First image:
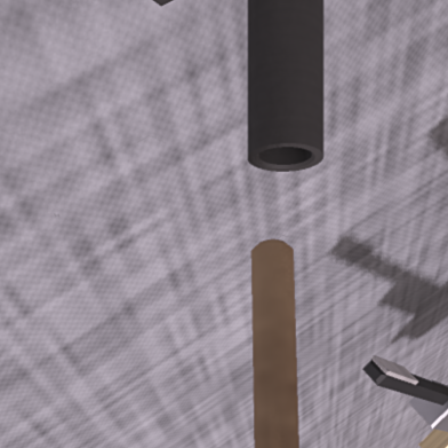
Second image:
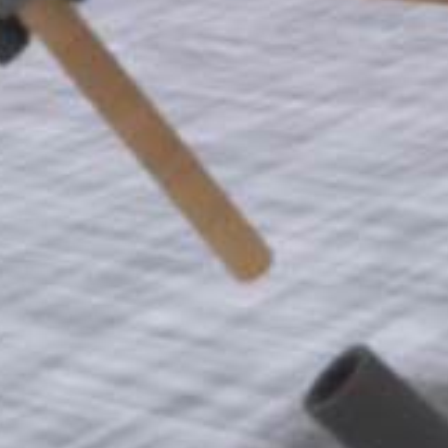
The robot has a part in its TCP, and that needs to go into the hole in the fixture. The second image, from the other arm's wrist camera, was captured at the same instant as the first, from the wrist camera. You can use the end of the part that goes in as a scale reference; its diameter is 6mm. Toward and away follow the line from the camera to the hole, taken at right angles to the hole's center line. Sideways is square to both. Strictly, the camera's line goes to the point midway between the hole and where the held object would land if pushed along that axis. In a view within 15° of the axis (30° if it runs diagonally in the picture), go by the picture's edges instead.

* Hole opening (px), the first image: (285, 158)
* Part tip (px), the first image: (272, 245)
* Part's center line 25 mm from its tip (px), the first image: (276, 423)
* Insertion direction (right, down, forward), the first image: [0.00, -1.00, 0.01]
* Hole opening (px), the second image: (335, 378)
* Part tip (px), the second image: (260, 273)
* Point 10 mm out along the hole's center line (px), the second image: (280, 327)
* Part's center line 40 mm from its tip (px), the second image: (56, 23)
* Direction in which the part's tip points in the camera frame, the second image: [0.63, 0.74, 0.26]
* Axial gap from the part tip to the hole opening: 14.7 mm
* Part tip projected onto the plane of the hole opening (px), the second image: (340, 347)
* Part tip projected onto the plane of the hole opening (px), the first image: (272, 140)
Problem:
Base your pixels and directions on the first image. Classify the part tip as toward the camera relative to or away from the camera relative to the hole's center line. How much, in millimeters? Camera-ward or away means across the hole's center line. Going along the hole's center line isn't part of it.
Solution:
Toward, 7.0 mm
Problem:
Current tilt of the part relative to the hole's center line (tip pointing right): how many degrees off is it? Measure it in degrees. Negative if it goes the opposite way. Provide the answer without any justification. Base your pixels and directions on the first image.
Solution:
-1
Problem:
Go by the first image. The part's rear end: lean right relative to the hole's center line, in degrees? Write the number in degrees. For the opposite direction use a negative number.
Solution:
+1
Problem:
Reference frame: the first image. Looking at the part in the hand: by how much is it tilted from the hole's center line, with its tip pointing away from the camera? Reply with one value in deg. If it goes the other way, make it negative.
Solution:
+10
